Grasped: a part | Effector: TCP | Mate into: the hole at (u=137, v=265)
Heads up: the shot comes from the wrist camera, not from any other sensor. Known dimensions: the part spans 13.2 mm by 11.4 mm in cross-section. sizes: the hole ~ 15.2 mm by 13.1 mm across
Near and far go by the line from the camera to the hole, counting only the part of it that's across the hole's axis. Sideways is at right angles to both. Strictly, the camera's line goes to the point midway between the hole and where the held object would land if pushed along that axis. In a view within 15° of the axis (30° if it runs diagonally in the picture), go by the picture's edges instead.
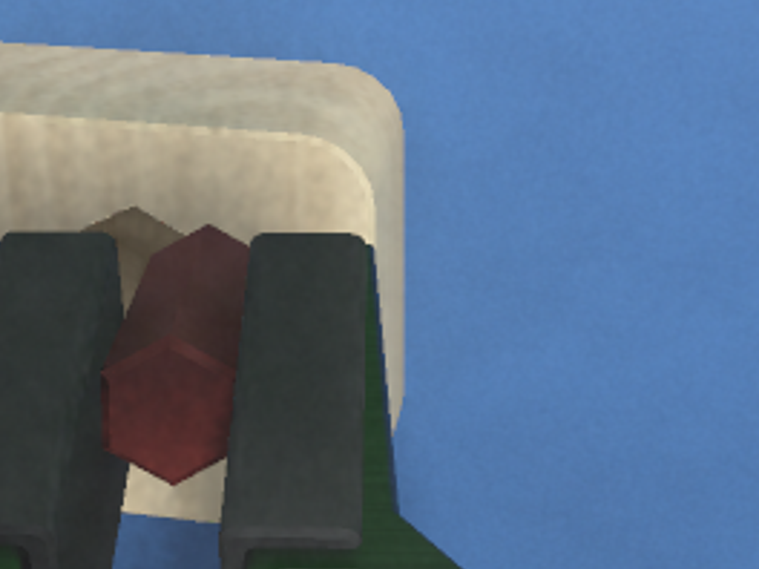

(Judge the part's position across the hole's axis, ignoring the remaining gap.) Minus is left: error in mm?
7.8 mm

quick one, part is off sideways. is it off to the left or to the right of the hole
to the right

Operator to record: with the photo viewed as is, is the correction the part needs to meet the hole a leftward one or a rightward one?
Leftward

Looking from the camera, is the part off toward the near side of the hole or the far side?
Near side

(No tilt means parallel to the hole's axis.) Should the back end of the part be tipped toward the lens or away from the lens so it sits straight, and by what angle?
Away from the lens, 15°

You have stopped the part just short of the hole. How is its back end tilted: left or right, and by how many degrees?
Right, 3°
